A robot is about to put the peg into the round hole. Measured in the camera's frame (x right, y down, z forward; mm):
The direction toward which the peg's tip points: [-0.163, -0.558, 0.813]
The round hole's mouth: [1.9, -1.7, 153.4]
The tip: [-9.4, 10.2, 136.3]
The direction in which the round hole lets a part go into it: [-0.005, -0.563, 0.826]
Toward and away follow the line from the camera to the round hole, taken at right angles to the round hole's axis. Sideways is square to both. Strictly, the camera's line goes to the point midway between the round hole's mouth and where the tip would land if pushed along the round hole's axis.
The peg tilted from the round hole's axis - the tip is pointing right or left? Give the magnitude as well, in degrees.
9° left

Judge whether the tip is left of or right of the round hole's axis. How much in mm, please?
11 mm left

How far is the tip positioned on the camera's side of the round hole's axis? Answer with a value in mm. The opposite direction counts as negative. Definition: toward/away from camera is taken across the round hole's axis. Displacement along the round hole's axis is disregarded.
-1
